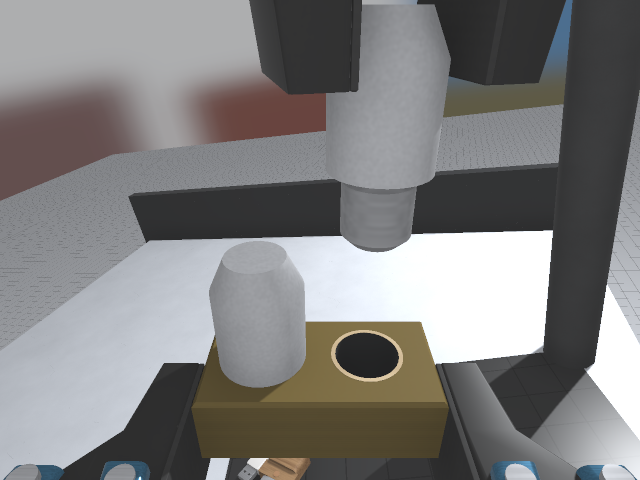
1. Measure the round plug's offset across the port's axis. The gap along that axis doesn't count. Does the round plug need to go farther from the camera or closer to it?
Closer to the camera, by 1 mm.
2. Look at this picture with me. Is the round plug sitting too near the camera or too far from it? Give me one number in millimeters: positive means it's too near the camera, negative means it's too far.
-1 mm
